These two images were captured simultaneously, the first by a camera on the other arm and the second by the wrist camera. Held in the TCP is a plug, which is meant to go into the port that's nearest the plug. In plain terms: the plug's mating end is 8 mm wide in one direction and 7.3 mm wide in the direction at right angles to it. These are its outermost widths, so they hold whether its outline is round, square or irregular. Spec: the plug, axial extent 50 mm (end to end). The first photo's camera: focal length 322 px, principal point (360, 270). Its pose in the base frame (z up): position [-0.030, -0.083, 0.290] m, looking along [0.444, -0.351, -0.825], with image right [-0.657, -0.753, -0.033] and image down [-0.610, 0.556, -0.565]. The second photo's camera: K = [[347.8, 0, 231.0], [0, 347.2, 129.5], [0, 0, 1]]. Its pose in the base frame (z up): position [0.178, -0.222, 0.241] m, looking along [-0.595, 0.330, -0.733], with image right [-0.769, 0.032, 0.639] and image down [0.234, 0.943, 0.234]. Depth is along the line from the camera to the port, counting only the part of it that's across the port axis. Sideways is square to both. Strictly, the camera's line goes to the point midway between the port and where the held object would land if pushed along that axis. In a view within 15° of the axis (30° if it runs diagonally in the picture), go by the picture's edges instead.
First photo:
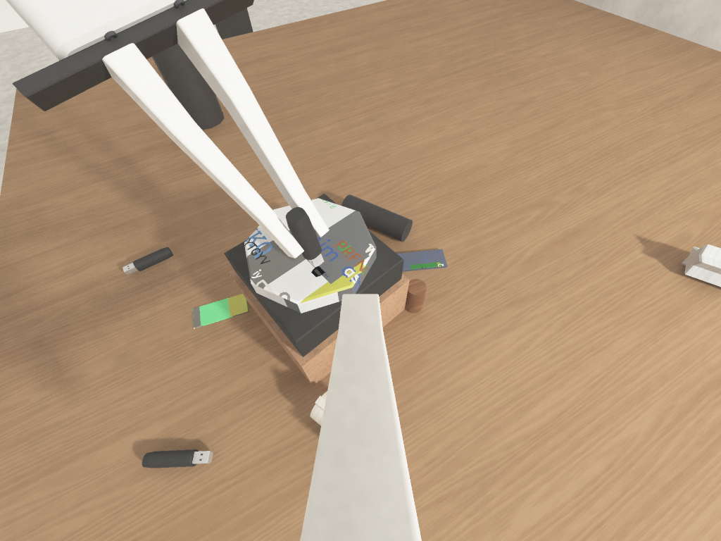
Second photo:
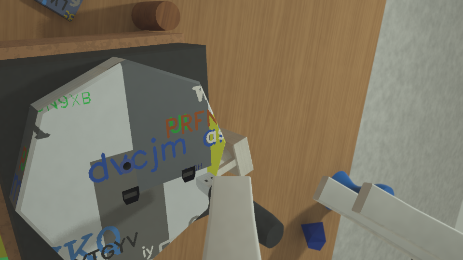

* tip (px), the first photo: (316, 261)
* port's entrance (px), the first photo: (317, 271)
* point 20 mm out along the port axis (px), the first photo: (313, 255)
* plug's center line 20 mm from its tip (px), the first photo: (309, 245)
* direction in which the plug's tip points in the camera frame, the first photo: [0.12, 0.50, 0.86]
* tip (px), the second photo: (202, 180)
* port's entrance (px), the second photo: (188, 174)
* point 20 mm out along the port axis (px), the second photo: (211, 188)
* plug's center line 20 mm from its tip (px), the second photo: (228, 199)
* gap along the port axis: 11.9 mm
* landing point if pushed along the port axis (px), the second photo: (189, 172)
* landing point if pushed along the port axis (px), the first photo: (319, 271)

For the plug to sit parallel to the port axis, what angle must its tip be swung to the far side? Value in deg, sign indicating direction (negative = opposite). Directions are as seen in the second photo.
+4

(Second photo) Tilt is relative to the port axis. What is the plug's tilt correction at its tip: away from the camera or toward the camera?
The tip needs 4° away from the camera.

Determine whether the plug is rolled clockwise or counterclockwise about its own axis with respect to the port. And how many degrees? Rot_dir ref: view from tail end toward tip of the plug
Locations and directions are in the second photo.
3 degrees counterclockwise

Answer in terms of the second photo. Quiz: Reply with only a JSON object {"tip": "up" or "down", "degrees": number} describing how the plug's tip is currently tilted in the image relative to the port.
{"tip": "up", "degrees": 5}
